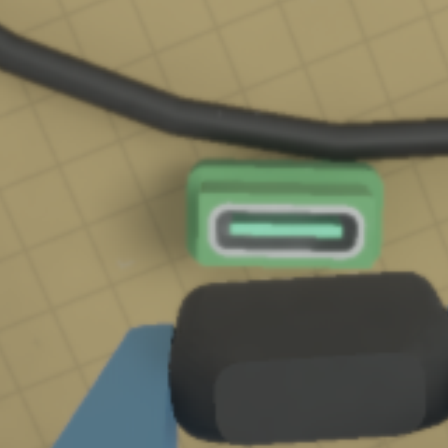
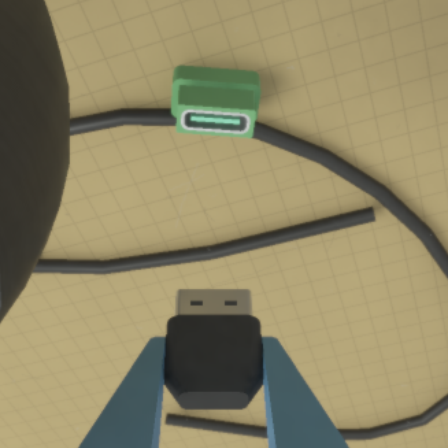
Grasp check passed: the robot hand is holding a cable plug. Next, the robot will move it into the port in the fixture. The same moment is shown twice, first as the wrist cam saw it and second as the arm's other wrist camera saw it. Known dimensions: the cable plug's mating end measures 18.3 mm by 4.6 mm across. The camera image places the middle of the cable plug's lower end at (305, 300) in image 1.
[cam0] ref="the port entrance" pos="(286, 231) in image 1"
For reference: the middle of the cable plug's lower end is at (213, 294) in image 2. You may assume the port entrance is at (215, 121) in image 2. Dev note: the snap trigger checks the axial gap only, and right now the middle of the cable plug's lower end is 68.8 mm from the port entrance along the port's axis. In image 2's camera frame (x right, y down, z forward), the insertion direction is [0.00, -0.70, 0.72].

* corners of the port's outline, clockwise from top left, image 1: (215, 209), (358, 213), (357, 252), (214, 249)
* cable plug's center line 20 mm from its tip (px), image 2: (213, 357)
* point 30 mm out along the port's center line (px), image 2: (215, 181)

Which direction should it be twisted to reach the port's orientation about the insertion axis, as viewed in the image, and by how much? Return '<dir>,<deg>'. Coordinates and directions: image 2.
clockwise,5
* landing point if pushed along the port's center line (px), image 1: (288, 189)

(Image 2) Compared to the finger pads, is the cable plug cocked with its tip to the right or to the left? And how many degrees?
0°

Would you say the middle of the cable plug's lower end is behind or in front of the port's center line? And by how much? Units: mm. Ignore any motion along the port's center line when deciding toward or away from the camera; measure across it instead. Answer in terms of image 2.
behind, 5.6 mm

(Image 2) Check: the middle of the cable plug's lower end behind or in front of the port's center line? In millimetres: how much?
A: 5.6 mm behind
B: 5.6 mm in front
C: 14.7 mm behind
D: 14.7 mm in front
A
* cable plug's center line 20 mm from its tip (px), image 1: (313, 356)
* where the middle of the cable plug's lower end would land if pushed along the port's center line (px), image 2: (213, 137)
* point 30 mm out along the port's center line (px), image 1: (292, 276)
